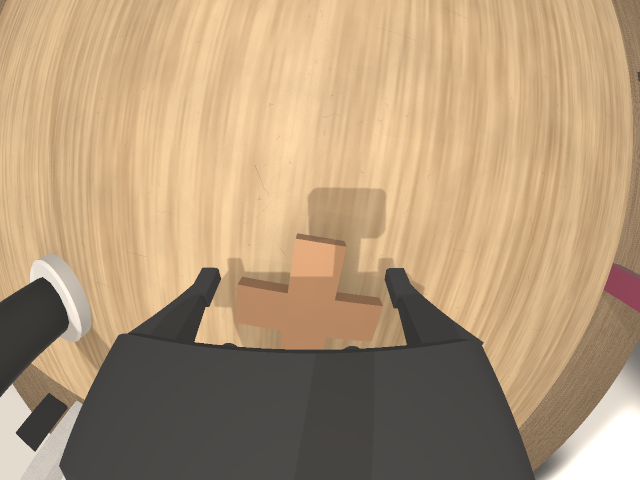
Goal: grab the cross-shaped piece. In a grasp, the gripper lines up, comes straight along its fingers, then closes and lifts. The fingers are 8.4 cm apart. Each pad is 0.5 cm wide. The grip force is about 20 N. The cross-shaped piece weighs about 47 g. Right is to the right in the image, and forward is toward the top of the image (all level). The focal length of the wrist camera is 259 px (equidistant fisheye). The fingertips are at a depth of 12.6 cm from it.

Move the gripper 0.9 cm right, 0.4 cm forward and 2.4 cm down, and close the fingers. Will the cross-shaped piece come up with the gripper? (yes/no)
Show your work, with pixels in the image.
Open fingertips: (248, 251) and (390, 251)
Their height above the table: 0.7 cm
Way in: clear.
The fingers overlap it by 0.5 cm from their tips.
Width at the pads: 2.9 cm
Once gripped, the pads press on it about 10° from head-on.
Weight: about 47 g
Center of mass: (307, 311)
The pads can hold that.
Answer: yes

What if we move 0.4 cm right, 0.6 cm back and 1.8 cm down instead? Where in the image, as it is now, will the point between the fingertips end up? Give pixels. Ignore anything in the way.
(310, 271)

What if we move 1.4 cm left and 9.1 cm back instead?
(284, 395)
